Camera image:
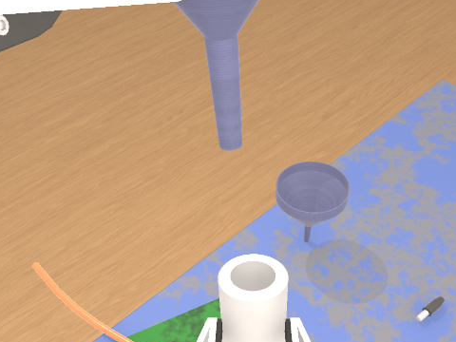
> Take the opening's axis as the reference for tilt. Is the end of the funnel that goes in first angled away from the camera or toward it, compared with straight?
away
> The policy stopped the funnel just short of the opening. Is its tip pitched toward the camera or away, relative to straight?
Its tip is pitched away from the camera.
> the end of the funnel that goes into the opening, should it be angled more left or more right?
left
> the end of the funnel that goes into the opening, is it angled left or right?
right
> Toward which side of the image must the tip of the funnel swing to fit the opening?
Left
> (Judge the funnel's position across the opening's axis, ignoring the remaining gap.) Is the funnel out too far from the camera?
Yes
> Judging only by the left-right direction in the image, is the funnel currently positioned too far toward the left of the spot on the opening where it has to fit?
Yes
